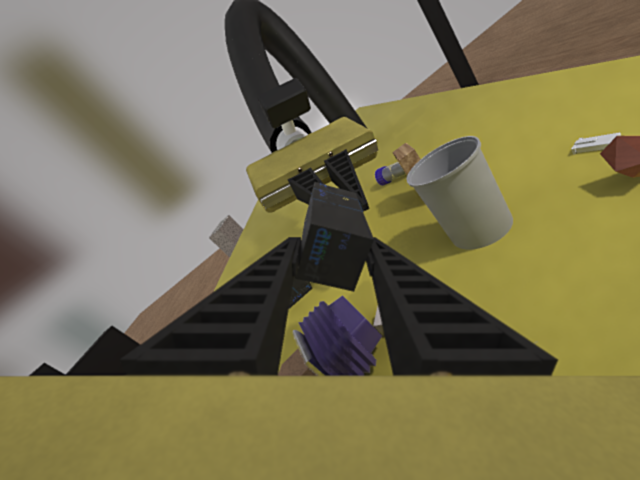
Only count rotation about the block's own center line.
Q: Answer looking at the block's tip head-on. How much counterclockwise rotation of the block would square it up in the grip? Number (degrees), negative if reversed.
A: -16
